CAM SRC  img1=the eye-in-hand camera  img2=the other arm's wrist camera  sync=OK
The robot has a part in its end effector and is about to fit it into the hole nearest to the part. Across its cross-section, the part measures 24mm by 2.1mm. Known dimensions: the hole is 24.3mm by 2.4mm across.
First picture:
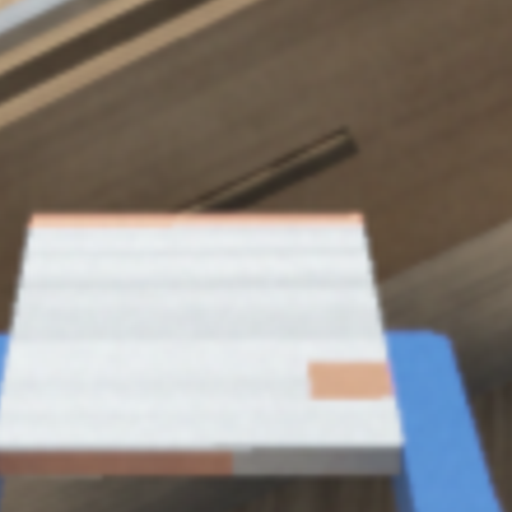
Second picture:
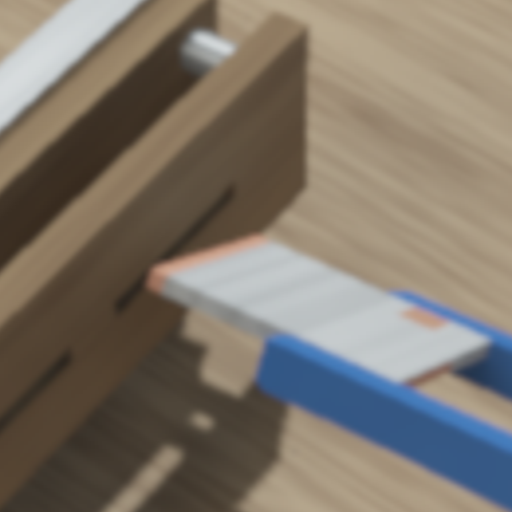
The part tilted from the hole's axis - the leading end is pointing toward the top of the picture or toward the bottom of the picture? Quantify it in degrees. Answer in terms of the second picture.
0°

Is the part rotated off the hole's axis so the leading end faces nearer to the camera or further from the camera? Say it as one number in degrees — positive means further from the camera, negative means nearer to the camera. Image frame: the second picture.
0

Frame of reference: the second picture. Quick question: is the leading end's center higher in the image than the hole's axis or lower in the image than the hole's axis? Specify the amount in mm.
0.1 mm higher

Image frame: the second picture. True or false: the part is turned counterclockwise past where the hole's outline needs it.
False

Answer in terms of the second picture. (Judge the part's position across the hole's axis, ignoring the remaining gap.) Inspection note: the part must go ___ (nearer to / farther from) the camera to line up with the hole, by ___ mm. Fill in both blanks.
Farther from, 1.0 mm

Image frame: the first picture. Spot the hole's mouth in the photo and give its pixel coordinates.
(208,209)

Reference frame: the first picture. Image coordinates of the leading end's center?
(196,228)

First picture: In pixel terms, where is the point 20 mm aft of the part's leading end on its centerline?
(197,361)

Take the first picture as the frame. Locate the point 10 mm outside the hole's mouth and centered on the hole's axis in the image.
(210,268)

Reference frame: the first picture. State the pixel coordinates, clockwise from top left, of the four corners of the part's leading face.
(32,215), (359,214), (359,240), (33,242)

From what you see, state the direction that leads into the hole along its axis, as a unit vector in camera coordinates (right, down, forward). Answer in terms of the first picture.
[0.00, -0.25, 0.97]

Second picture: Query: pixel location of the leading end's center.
(203,260)

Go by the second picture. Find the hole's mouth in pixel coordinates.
(175,248)

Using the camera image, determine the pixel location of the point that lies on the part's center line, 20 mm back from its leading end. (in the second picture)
(351,327)

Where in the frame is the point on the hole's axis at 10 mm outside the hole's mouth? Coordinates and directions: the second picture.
(248,281)

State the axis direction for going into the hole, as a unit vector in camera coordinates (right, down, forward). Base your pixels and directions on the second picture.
[-0.84, -0.44, 0.30]

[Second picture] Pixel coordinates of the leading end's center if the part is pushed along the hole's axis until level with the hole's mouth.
(172,246)

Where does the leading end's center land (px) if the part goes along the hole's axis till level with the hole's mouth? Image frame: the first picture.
(196,204)
